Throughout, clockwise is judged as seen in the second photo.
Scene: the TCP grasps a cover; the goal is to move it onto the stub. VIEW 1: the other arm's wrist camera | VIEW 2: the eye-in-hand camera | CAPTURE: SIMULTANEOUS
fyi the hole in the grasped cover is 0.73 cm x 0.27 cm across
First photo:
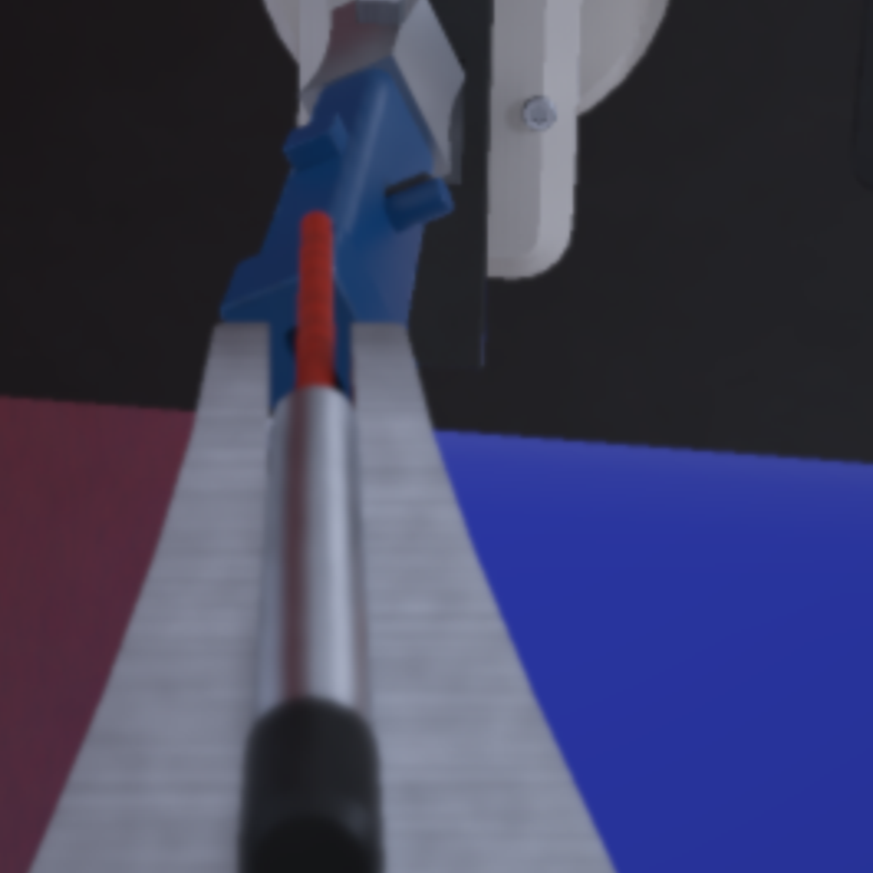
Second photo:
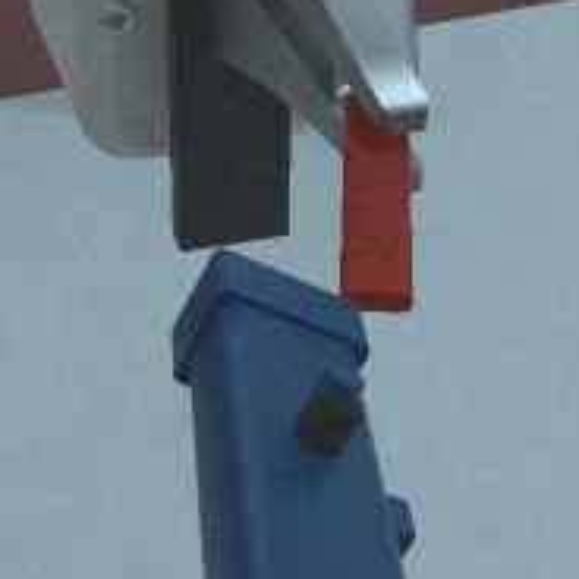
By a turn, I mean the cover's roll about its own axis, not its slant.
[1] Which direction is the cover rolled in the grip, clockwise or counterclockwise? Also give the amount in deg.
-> 26 degrees clockwise

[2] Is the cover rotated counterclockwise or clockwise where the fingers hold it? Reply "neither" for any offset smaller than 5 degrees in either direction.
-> Clockwise
